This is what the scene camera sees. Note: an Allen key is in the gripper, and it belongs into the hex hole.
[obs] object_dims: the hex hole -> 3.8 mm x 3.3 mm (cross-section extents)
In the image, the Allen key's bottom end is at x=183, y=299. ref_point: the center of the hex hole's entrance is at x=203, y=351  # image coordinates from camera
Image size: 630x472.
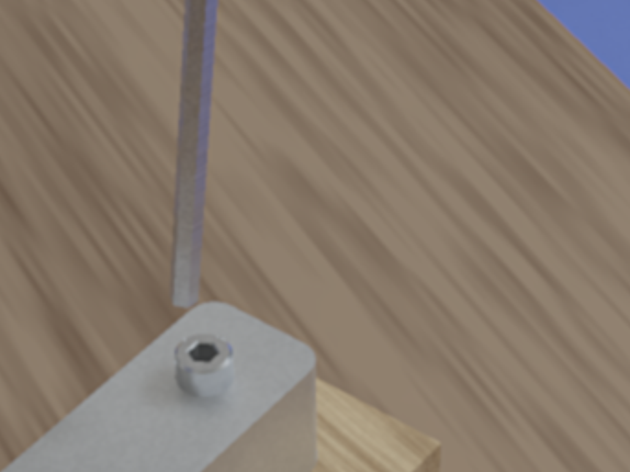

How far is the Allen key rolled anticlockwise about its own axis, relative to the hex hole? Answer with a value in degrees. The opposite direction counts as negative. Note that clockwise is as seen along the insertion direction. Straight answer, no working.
-4

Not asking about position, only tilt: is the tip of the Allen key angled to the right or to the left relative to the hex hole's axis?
left

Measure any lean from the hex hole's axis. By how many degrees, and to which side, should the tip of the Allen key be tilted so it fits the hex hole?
6° to the right

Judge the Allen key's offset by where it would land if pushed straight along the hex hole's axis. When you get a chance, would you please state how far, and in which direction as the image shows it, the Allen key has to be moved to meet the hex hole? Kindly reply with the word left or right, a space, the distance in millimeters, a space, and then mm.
right 2 mm

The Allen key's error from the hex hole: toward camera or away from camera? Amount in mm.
Toward camera, 1 mm.

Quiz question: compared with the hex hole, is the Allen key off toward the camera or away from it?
Toward it

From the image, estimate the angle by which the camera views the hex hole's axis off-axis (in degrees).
47

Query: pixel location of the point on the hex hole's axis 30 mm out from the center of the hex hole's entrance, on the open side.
x=189, y=158

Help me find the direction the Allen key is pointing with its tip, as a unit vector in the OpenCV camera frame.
[-0.09, 0.68, 0.73]

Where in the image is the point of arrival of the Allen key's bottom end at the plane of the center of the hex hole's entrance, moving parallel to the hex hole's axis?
x=188, y=361
